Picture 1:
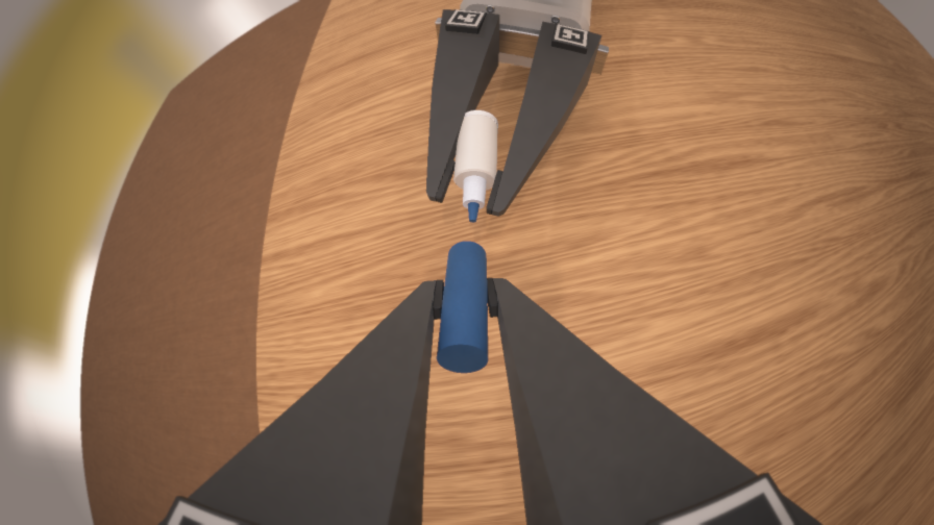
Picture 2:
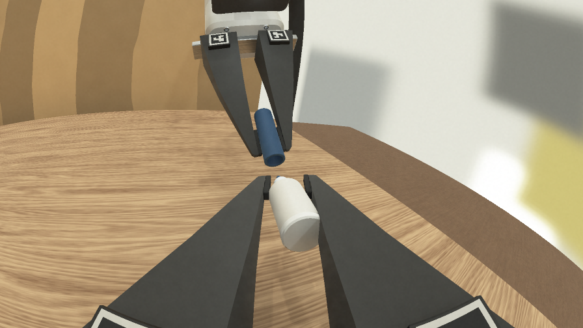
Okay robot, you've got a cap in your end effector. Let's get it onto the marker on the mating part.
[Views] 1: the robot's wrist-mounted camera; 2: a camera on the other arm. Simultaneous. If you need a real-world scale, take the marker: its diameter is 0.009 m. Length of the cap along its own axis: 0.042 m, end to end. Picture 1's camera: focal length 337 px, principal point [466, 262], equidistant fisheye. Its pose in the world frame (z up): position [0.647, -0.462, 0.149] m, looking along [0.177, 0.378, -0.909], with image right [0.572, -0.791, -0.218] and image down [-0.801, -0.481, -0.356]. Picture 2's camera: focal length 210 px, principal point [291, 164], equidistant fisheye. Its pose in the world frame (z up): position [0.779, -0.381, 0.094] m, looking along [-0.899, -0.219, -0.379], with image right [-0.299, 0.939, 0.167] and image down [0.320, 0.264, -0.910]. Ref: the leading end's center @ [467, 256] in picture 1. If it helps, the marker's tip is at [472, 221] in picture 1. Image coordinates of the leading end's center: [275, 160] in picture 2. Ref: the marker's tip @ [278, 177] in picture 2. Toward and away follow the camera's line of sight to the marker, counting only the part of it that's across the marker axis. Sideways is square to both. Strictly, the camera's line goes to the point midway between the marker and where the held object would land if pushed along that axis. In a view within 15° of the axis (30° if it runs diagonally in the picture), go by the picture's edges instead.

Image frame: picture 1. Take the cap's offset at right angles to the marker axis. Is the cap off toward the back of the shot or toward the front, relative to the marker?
Toward the front

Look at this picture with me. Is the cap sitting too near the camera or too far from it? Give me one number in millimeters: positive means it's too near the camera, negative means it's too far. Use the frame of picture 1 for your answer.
+4 mm

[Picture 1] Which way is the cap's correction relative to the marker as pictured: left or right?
Right

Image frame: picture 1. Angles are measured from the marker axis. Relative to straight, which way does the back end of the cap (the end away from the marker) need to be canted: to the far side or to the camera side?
Far side

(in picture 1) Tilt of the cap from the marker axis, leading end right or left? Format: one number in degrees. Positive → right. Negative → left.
-1

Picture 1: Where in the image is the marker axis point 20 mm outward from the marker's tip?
[469, 273]

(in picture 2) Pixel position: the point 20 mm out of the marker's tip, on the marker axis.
[272, 164]

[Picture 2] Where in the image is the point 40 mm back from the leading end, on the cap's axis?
[263, 116]

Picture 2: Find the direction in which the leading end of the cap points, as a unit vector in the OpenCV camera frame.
[0.26, 0.80, -0.54]

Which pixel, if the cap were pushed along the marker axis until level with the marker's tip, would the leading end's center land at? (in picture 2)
[280, 170]

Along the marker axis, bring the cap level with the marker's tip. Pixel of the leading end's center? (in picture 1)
[469, 216]

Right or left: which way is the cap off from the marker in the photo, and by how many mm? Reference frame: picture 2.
Right, 2 mm

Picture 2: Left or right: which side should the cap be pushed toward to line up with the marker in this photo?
left
